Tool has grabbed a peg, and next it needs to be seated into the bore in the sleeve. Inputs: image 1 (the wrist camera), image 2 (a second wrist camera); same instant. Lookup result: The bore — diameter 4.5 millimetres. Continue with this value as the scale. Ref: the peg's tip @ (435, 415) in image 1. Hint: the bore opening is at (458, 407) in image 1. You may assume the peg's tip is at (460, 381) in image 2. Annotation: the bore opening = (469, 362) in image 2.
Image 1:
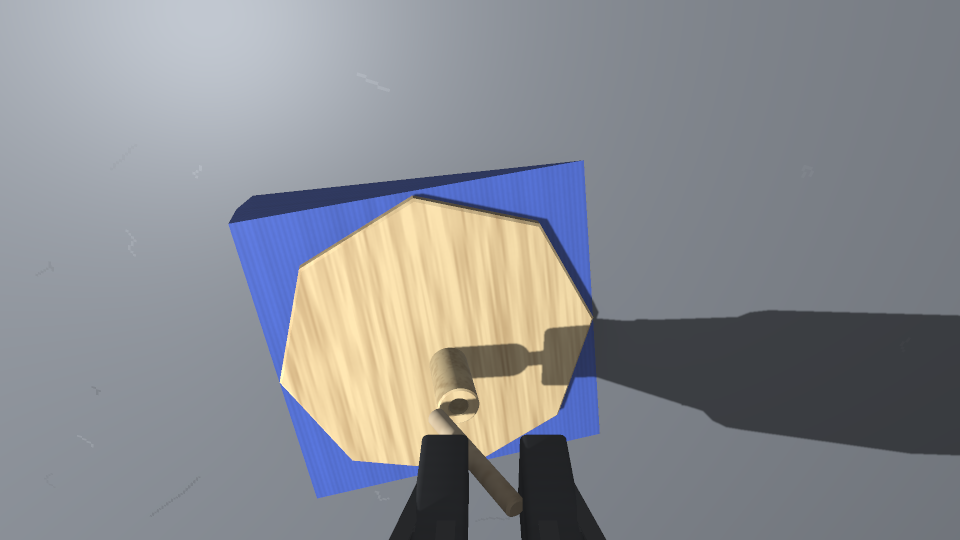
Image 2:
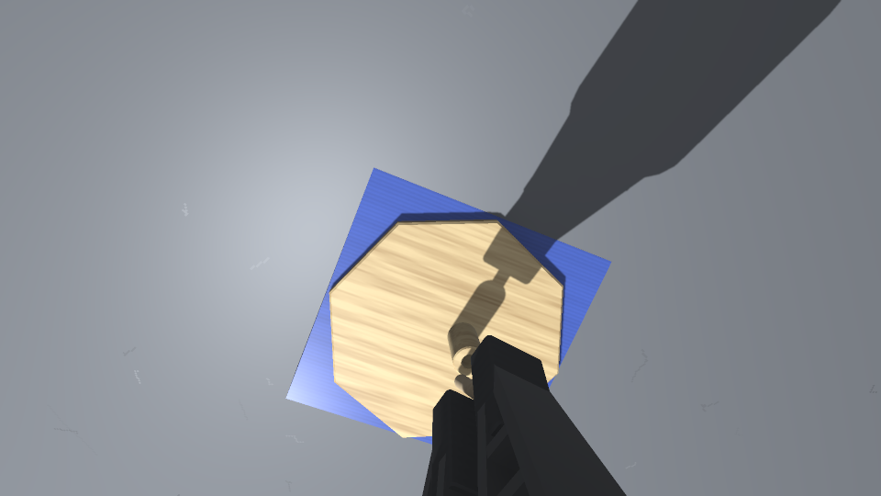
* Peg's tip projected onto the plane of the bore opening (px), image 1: (434, 410)
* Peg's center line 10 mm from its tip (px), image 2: (469, 387)
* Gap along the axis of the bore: 2.1 mm
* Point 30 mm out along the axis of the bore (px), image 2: (485, 418)
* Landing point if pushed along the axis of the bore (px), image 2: (460, 377)

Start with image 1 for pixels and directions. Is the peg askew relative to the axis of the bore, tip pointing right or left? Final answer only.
Left

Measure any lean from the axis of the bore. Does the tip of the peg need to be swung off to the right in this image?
Yes.

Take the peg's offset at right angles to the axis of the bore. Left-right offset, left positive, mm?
5.6 mm

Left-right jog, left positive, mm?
-5.6 mm

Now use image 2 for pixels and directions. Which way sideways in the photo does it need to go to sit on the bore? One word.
right

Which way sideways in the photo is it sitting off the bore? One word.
left
